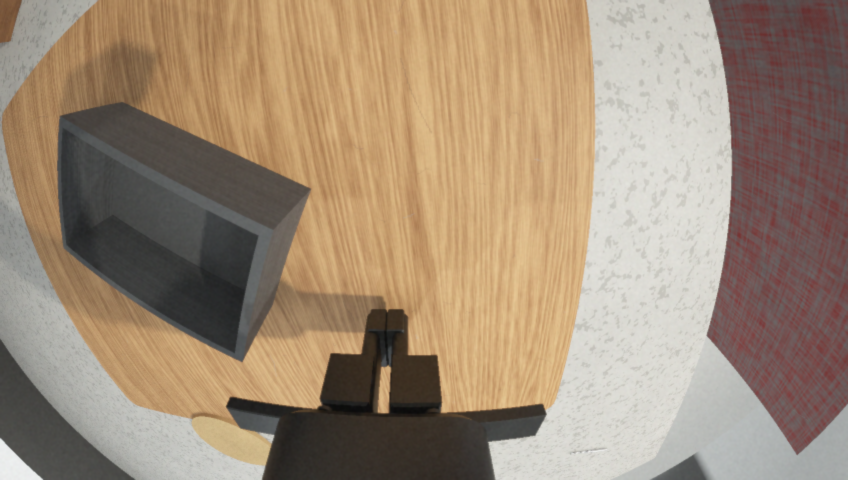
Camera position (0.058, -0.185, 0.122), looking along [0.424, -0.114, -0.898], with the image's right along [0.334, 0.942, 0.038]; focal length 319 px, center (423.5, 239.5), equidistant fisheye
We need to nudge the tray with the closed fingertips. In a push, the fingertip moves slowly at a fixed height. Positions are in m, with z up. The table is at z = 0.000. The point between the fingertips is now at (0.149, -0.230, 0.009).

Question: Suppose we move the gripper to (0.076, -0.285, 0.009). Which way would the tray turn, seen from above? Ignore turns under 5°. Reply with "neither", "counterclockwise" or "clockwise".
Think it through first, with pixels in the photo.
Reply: The push goes from (388, 328) to (214, 233).
In the photo, it goes mostly left.
The center of mass is at (167, 216). Projected to the push's height, it's at (176, 210).
The push's line passes through the center of mass.
Pushing left, through the center of mass, slides it with almost no turn.
Answer: neither

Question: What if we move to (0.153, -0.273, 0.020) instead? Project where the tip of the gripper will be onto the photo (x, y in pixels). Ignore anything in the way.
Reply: (311, 368)

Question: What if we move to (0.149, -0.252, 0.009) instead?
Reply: (347, 338)
